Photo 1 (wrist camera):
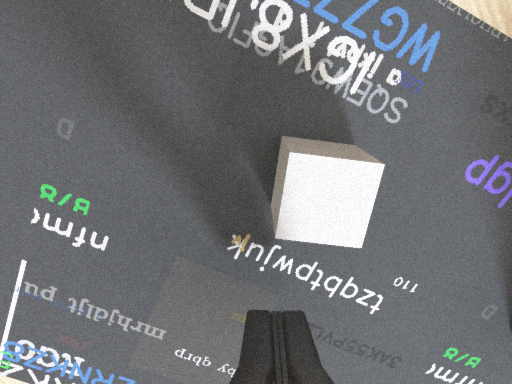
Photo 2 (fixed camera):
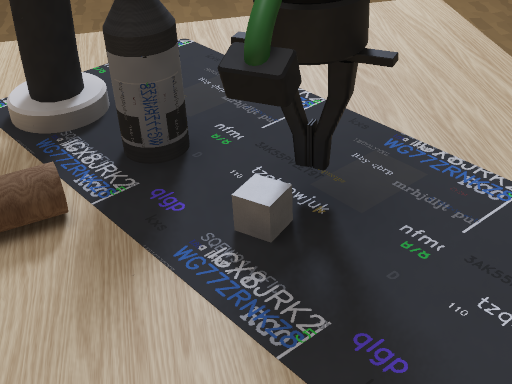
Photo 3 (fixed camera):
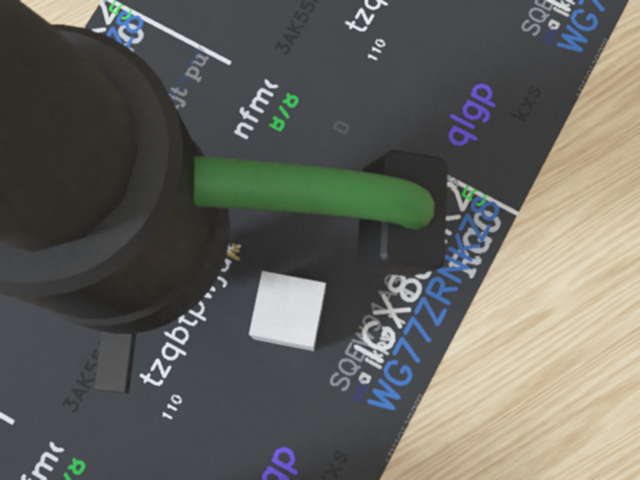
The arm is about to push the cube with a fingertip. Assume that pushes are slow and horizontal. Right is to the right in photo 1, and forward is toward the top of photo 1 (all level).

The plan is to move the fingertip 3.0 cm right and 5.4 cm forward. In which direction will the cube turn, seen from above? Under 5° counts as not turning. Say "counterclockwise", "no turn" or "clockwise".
counterclockwise

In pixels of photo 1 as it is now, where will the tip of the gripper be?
(365, 197)

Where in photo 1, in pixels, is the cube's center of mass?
(318, 187)

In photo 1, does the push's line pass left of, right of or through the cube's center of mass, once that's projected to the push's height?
Right of it
